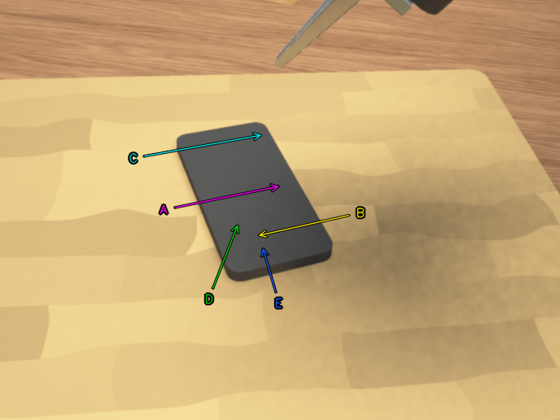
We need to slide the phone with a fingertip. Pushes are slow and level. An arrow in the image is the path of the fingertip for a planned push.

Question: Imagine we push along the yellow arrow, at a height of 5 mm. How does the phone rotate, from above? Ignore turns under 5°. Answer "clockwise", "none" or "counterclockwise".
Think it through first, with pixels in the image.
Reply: The push goes from (349, 215) to (259, 235).
In the image, it goes mostly left.
The center of mass is at (248, 192).
The push's line passes below the center of mass.
Pushing left, below the center of mass, turns it clockwise.
Answer: clockwise
